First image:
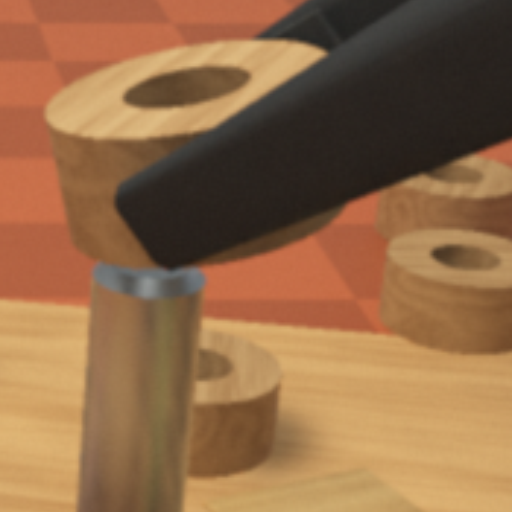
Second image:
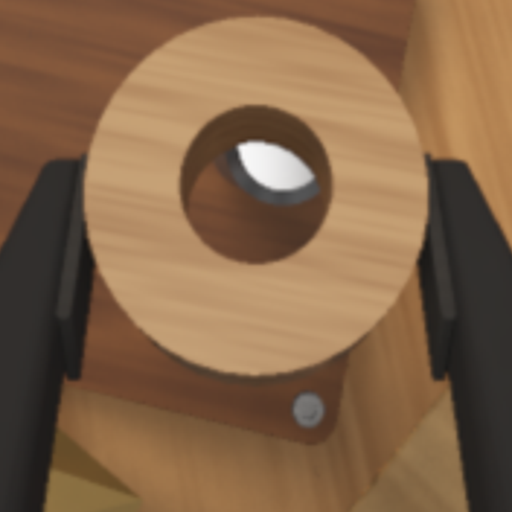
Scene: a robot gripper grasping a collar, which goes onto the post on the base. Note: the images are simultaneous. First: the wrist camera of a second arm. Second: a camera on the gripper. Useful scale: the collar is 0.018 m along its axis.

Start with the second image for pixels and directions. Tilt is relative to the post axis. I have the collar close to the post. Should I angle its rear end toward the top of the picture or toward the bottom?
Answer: Bottom
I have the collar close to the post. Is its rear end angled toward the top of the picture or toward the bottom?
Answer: Top
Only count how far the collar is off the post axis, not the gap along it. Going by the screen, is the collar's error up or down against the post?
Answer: The error is down on the screen.
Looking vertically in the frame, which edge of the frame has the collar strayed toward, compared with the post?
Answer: The bottom edge
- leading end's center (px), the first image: x=207, y=212
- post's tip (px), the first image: x=149, y=262
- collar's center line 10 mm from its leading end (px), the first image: x=195, y=142
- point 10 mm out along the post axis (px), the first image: x=155, y=194
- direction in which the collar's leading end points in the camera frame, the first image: [0.23, 0.91, 0.35]
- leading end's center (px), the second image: x=256, y=214
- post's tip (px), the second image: x=284, y=142
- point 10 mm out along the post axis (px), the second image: x=291, y=142
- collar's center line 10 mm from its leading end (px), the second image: x=256, y=196
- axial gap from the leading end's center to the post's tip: 10.2 mm
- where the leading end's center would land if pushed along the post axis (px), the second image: x=250, y=209
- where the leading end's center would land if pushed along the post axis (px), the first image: x=201, y=284
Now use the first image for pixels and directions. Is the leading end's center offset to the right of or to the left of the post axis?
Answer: right
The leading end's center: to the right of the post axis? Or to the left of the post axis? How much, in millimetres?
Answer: 7.0 mm right
